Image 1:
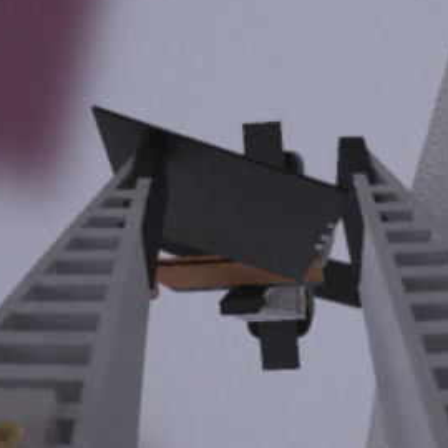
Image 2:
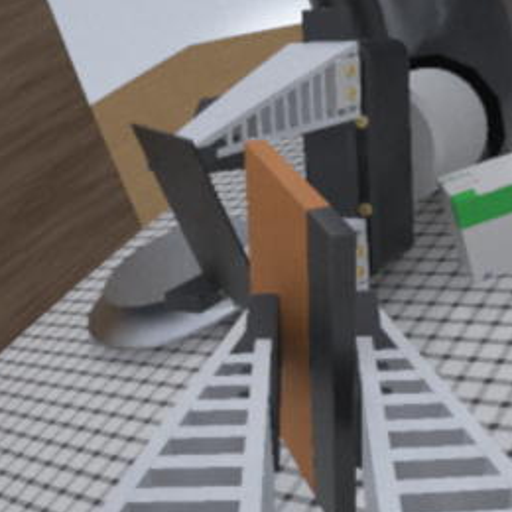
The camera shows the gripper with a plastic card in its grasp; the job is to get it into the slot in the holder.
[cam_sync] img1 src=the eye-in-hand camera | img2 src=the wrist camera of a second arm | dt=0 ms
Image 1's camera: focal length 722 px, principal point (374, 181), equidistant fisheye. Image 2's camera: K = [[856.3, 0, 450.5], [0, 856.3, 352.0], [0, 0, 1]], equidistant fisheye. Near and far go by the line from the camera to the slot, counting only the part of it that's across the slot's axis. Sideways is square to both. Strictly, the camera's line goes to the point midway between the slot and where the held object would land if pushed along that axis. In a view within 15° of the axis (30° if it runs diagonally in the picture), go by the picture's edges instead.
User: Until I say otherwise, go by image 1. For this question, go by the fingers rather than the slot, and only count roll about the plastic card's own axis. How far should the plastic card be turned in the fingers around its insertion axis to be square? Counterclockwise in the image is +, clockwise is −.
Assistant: 19°

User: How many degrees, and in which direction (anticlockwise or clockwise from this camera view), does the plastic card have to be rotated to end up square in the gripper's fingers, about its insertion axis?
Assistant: 19°, anticlockwise

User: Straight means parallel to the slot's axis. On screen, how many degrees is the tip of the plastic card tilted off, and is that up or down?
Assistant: 2°, down

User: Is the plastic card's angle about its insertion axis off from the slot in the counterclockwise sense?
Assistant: No.

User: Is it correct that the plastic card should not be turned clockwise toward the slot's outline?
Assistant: Yes

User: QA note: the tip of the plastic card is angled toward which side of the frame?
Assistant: Left

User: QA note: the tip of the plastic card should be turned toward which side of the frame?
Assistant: Right

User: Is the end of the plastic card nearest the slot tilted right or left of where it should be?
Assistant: left
